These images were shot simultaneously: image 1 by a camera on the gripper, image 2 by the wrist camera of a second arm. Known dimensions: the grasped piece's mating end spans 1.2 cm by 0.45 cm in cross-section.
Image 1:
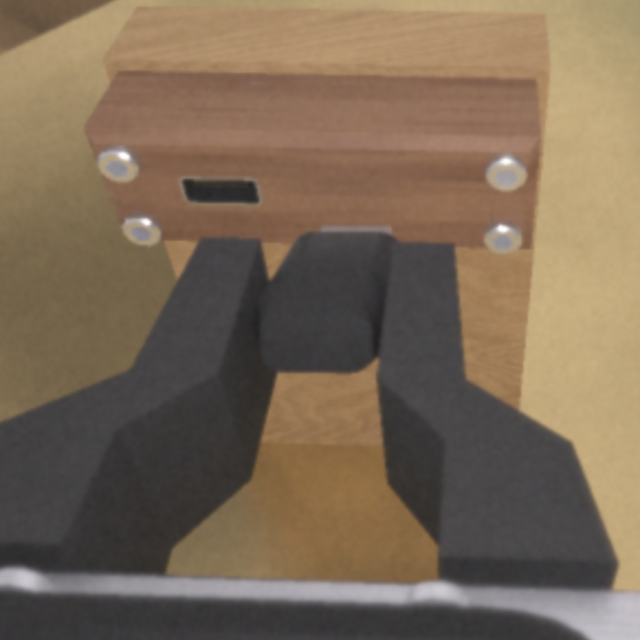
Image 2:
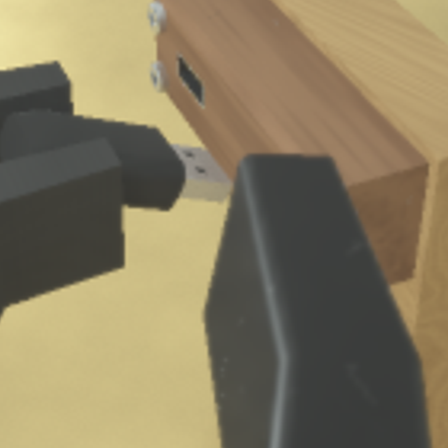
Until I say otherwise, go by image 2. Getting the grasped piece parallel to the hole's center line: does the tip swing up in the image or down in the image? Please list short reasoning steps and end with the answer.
Tip at (215, 175)
30 mm back along its center line: (76, 157)
If it were straight, that would be at (63, 216)
The difference has a component of 55.3 px up in the image
At about 5.58 px/mm, that's 55.3 / 5.58 = 9.9 mm
Its rear end leans asin(9.9 / 30) = 19° that way, so its tip points down in the image
Answer: up
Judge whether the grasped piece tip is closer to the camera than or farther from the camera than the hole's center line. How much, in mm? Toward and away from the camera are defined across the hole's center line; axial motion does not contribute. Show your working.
Image 2: tip at (215, 175), hole at (190, 80)
Image 1: tip at (357, 238), hole at (221, 191)
Let g be the gap along the axis, d the offset away from image 2's camera, and s the offset downward in image 2
s ≈ 19.1 mm
In image 2 it looks -0.1 mm out along the axis: 0.95 g + 0.32 d - 0.01 s = -0.1
In image 1 it looks 23.9 mm across the axis (right is positive): -0.43 d + 0.9 s = 23.9
Solving: g = 5.4 mm, d = -15.6 mm
Answer: closer, 15.6 mm
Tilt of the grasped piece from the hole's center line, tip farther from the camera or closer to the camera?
farther
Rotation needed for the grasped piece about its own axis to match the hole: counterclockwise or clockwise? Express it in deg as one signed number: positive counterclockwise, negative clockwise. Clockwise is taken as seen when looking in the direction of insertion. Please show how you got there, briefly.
Across its tip, its midline runs from (210, 185) to (220, 165)
Matched to the hole, that would run from (210, 185) to (220, 165)
So it's rolled about 0°
Answer: 0
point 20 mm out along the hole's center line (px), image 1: (189, 275)
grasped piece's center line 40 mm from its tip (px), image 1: (319, 335)
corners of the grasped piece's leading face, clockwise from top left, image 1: (321, 225), (391, 226), (392, 251), (322, 250)
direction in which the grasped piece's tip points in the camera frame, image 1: [0.00, -0.28, 0.96]
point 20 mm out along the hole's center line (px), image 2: (97, 103)
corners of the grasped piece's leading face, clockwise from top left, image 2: (206, 147), (234, 184), (224, 203), (197, 167)
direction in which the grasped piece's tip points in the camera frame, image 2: [0.88, 0.11, 0.47]
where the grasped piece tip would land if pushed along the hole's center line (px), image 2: (240, 168)
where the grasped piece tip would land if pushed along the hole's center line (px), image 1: (360, 217)
